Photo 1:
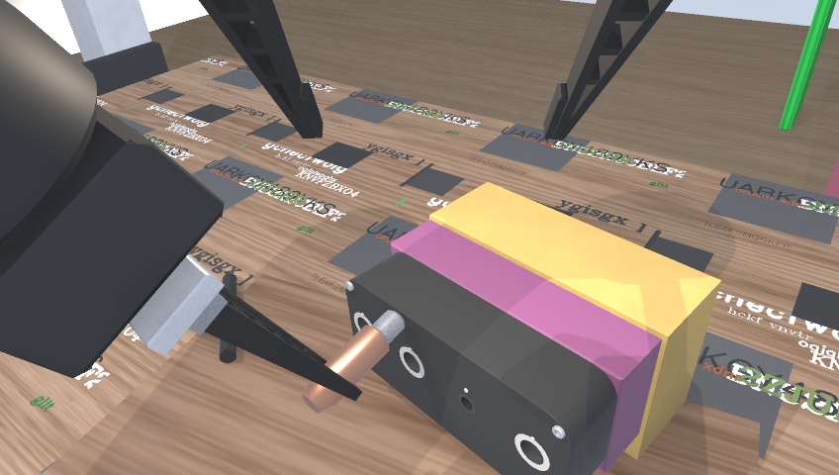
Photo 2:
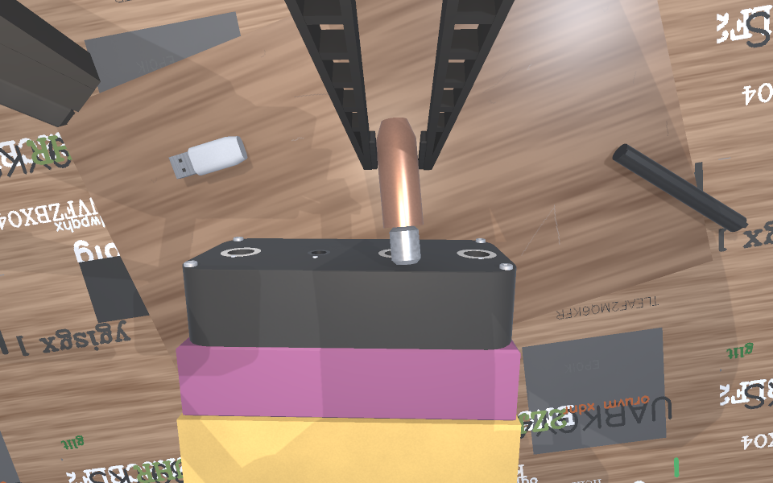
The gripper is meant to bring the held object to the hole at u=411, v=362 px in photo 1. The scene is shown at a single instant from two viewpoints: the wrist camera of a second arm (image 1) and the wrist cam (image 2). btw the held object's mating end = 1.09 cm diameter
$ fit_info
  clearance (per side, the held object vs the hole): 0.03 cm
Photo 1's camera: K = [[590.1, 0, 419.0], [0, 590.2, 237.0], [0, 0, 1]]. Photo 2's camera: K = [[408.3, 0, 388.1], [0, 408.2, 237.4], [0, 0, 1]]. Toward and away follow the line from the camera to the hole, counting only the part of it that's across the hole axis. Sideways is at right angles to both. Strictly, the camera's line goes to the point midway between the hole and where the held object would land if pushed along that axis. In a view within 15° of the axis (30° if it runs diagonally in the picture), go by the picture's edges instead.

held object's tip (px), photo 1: (397, 317)
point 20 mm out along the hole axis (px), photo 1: (379, 386)
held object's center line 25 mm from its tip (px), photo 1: (358, 355)
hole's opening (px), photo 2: (397, 253)
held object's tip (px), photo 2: (406, 263)
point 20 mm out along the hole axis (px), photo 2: (397, 208)
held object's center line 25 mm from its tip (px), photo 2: (400, 196)
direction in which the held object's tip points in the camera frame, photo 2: [0.09, 1.00, 0.04]
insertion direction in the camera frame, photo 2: [0.00, 0.98, 0.20]
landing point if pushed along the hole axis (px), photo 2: (406, 270)
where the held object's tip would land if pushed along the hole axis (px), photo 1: (402, 314)

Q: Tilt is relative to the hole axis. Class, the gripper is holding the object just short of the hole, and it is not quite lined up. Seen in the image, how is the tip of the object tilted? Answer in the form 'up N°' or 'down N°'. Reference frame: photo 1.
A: up 10°

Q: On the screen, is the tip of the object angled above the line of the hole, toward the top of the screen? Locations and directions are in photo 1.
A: Yes

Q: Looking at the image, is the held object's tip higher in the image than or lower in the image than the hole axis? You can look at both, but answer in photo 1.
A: higher

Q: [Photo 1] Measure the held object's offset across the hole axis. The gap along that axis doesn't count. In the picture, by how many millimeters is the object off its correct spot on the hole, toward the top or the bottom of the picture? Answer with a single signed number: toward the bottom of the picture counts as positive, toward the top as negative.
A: -20.3 mm

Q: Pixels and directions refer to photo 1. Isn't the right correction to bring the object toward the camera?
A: No

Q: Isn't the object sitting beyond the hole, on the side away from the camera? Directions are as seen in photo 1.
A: No

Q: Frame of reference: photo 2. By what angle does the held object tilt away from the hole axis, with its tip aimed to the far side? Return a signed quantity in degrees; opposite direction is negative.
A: -9

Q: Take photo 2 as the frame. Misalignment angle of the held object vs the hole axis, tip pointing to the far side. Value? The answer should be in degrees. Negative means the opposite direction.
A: -9

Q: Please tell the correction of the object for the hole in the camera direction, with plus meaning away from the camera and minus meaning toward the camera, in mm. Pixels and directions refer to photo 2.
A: +28.3 mm

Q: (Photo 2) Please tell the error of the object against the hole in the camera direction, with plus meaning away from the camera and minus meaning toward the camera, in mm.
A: -28.3 mm
